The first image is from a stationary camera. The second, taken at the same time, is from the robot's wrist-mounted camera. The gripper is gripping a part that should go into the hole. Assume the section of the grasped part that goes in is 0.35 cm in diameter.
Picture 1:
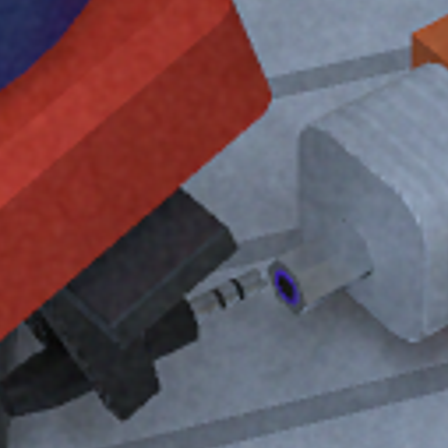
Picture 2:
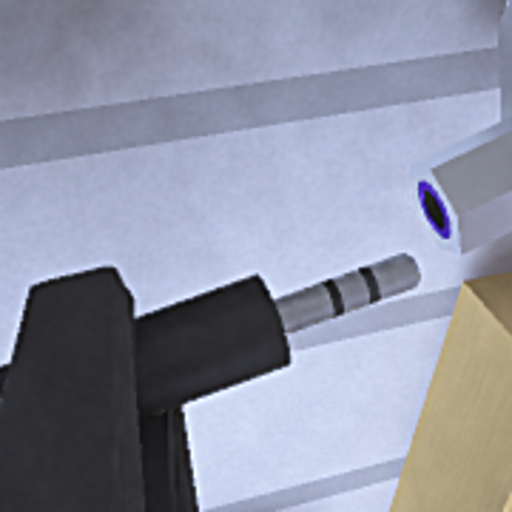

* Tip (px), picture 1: (261, 277)
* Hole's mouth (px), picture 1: (286, 287)
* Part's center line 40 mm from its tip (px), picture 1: (37, 384)
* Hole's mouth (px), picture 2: (434, 209)
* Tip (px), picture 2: (414, 268)
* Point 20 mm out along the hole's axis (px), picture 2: (245, 299)
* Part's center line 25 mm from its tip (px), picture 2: (159, 361)
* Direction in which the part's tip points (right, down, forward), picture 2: [0.94, -0.34, 0.06]
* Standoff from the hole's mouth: 5.1 mm
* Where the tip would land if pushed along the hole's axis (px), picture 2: (464, 244)
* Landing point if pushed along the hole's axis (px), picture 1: (287, 263)

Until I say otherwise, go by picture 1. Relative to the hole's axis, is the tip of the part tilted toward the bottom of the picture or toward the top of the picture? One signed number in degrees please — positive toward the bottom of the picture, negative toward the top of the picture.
+2

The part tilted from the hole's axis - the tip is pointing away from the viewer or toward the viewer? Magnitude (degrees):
Toward, 5°

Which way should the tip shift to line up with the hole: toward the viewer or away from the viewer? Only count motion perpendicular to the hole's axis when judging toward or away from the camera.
Away

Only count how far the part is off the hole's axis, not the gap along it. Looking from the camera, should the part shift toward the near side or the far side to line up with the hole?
Far side

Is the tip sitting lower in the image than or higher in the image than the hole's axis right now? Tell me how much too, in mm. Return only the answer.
Higher, 3.1 mm
